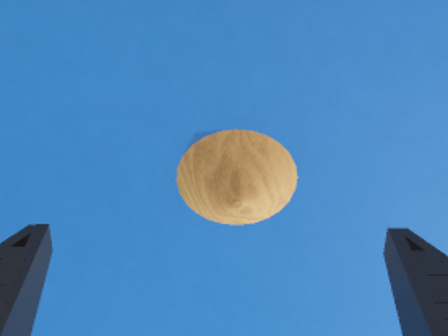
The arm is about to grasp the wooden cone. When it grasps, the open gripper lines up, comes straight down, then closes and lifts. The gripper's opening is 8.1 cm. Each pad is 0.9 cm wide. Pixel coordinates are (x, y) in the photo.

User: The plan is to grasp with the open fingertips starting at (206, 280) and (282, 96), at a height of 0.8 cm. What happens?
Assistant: It slips out of the fingers as they lift.
